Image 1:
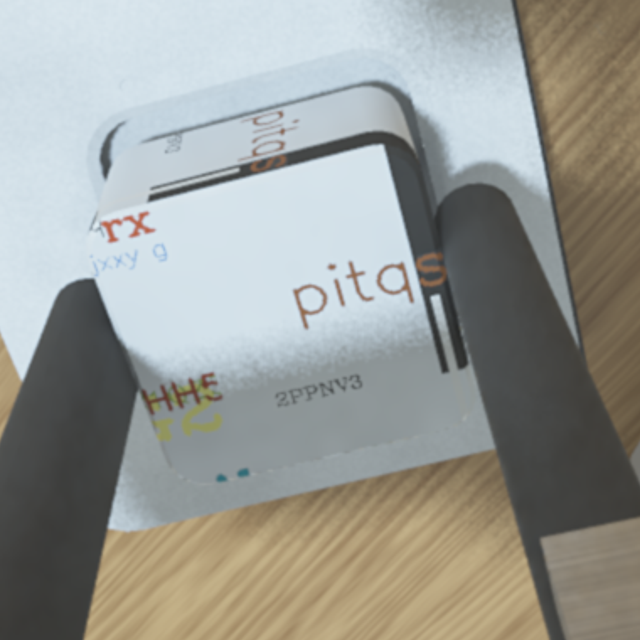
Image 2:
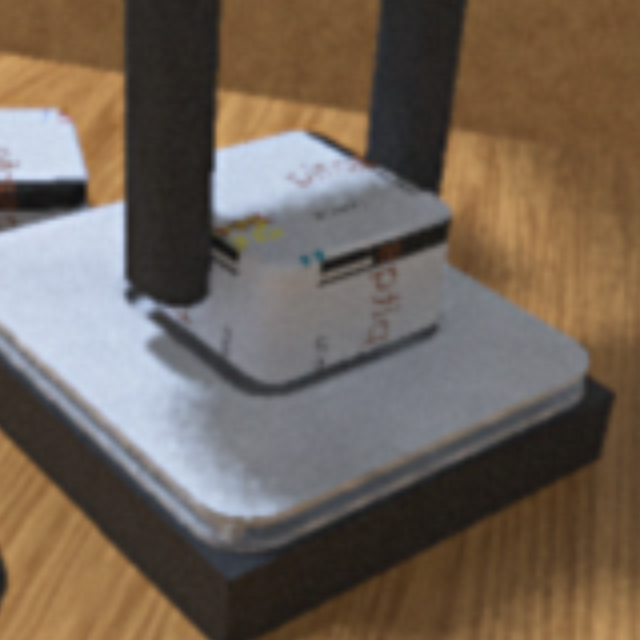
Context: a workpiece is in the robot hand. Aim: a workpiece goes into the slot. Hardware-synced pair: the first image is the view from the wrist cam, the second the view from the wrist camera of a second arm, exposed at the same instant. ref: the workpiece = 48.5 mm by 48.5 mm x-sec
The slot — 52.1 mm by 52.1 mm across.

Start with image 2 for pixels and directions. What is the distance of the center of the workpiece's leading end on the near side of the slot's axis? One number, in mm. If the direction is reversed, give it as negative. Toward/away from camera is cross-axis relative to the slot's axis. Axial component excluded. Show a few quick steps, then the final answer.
Image 2: leading end at [285, 303], slot at [281, 304]
Image 1: leading end at [285, 245], slot at [283, 232]
Let g be the gap along the axis, d the offset away from image 2's camera, and s the offset to the right in image 2
s ≈ 1.0 mm
In image 2 it looks 0.4 mm out along the axis: 0.86 g + 0.51 d = 0.4
In image 1 it looks 2.2 mm out along the axis: 0.45 g - 0.79 d + 0.42 s = 2.2
Solving: g = 1.3 mm, d = -1.5 mm
So: 1.5
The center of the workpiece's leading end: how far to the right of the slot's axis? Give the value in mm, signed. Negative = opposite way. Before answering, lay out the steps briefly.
Leading end at [285, 303], slot at [281, 304]
Gap along the axis ≈ 1.3 mm
Pushed straight in, it lands at [285, 308]
Its miss has a component of 4.6 px right
Scale that way ≈ 4.74 px/mm
Offset = 4.6 / 4.74 = 1.0 mm
So: 1.0
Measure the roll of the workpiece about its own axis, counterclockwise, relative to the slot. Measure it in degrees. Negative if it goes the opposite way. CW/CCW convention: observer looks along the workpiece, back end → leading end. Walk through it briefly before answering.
Across its leading end, its midline runs from [195, 334] to [368, 275]
Matched to the slot, that would run from [195, 334] to [368, 275]
So it's rolled about 0°
So: 0
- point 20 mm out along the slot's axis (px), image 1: [285, 292]
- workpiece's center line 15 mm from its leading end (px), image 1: [286, 290]
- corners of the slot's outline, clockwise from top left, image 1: [84, 132], [400, 48], [466, 324], [181, 393]
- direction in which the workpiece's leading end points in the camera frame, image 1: [-0.02, -0.38, 0.93]
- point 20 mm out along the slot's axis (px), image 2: [288, 220]
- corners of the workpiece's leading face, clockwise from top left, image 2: [130, 284], [301, 232], [441, 321], [266, 389]
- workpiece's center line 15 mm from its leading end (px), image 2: [291, 240]
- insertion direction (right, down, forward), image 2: [-0.09, 0.86, 0.50]
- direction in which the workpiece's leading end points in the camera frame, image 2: [-0.09, 0.86, 0.50]
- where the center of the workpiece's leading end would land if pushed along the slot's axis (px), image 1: [284, 242]
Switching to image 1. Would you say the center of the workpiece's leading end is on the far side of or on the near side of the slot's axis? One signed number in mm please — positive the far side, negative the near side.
1.8
